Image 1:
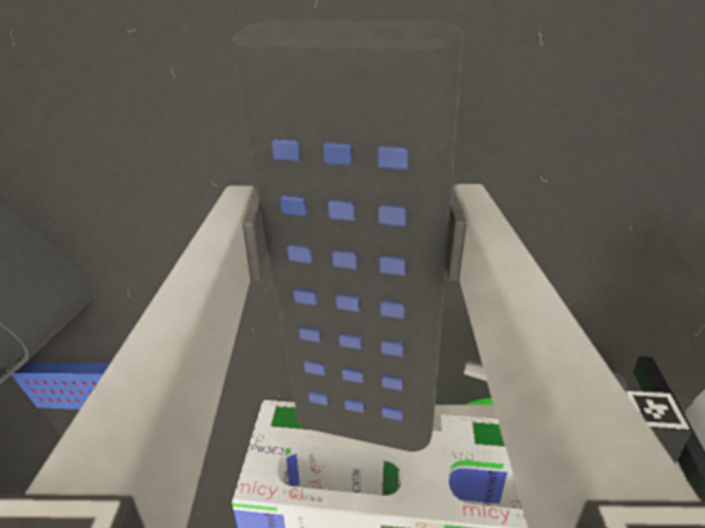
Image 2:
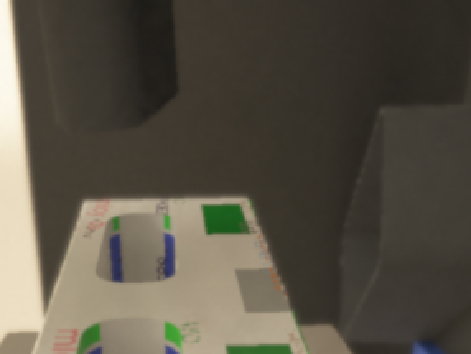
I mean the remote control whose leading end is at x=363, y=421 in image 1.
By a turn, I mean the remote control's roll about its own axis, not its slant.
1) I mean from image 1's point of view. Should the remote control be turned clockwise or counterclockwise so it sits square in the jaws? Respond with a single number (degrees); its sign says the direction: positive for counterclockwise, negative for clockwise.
15
